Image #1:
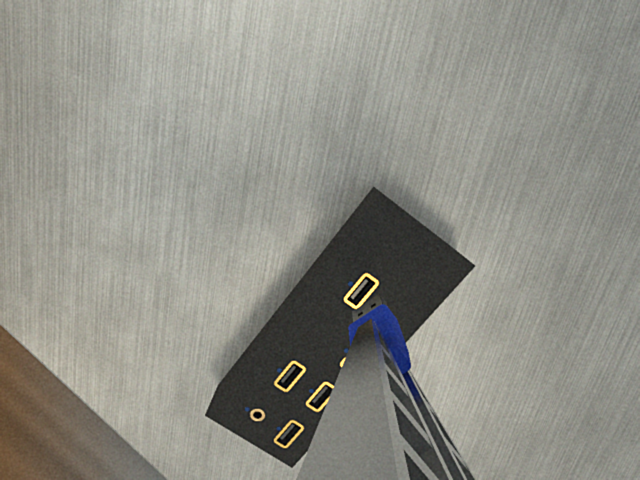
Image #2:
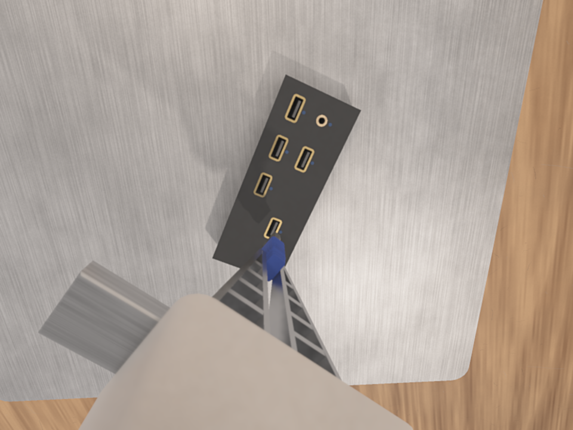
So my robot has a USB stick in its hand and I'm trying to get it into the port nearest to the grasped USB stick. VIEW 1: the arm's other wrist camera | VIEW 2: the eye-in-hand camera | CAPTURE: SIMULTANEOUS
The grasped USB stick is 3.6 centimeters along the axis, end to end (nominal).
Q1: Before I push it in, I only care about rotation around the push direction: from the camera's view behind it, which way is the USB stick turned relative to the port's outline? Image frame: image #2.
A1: Clockwise

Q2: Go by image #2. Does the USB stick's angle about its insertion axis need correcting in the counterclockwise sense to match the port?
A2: Yes.

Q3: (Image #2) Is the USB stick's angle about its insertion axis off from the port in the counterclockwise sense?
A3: No.

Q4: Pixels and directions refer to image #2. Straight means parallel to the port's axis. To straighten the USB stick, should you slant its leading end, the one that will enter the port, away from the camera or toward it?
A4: toward

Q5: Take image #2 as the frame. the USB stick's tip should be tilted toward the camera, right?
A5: yes

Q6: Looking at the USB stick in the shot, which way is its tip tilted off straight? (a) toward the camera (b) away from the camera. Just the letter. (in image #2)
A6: b

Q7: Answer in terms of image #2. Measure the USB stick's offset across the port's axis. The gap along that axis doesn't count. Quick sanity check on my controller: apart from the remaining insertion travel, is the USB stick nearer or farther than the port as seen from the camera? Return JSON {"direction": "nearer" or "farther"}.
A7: {"direction": "farther"}

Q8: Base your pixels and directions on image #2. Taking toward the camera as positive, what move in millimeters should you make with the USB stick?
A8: 1 mm

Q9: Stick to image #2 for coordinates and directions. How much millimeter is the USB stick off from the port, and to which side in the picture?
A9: 1 mm to the left

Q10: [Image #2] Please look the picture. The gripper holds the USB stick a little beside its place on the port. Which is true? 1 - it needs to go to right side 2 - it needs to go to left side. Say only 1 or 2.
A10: 1

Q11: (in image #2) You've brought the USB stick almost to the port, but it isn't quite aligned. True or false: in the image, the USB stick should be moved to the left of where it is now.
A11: False
